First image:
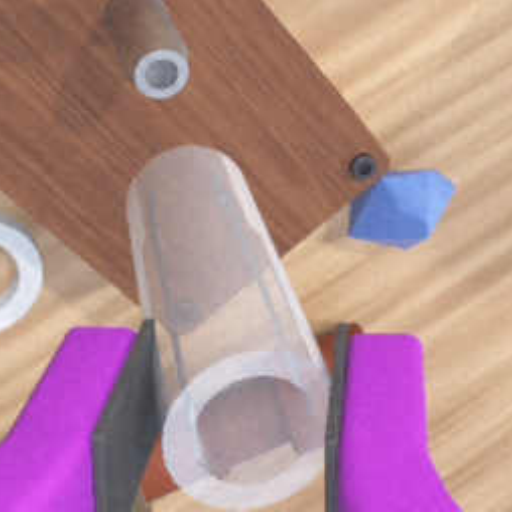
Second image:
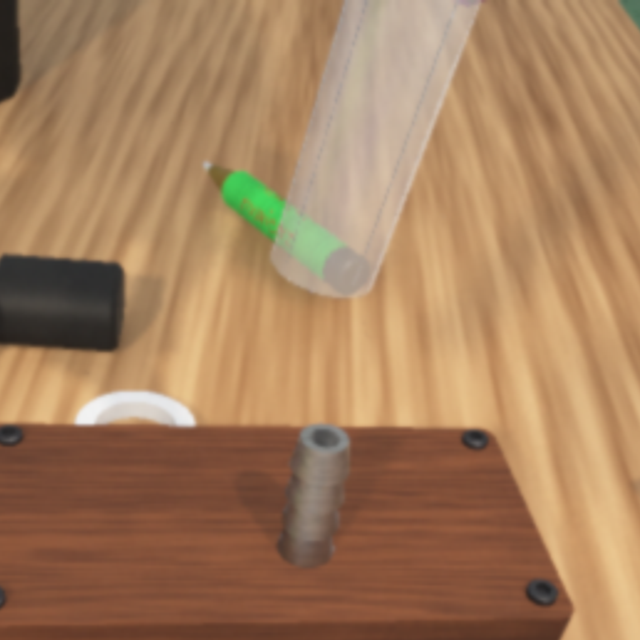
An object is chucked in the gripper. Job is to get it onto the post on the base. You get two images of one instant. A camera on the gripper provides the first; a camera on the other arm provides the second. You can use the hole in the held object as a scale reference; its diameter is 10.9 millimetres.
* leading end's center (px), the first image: (187, 201)
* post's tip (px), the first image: (161, 74)
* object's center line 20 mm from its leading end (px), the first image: (208, 271)
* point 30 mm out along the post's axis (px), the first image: (205, 171)
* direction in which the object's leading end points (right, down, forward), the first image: [-0.28, -0.25, 0.93]
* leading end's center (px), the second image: (321, 271)
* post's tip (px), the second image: (324, 437)
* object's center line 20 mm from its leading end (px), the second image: (366, 135)
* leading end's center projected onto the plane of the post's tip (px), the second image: (298, 420)
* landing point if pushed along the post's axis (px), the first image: (151, 110)

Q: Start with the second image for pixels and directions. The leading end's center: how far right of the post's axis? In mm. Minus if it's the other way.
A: -4.8

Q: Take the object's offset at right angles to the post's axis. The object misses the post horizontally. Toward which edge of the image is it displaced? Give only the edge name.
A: left

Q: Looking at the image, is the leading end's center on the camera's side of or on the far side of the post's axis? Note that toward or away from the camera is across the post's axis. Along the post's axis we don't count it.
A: far side

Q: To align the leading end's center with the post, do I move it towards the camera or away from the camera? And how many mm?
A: 3.9 mm towards

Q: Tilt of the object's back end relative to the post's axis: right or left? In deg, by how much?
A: 9° right

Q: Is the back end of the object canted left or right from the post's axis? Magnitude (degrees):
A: 9° right

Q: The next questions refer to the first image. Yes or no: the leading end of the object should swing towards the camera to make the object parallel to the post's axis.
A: yes

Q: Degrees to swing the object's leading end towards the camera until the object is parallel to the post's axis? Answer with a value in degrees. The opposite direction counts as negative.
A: 9
